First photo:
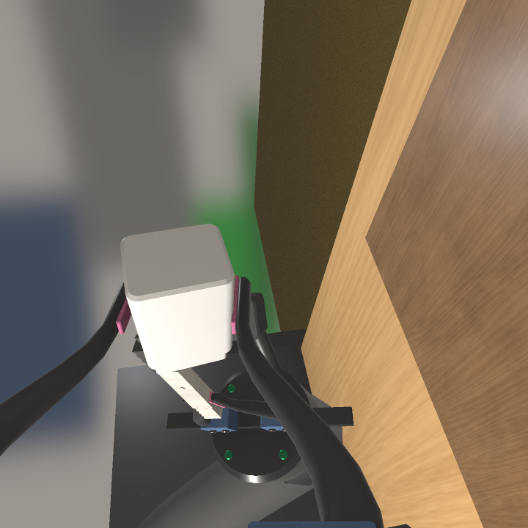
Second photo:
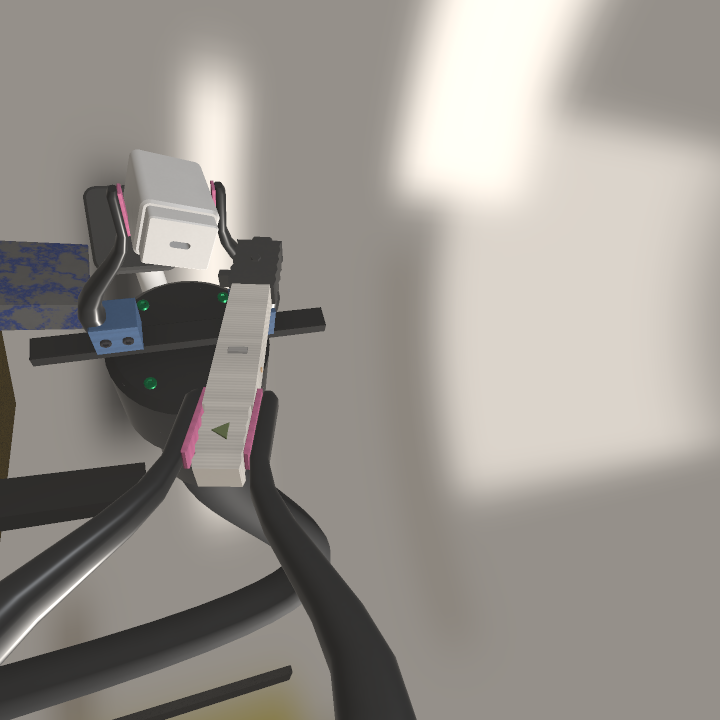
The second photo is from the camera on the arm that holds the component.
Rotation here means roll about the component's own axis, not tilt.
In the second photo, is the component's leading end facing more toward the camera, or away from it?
away
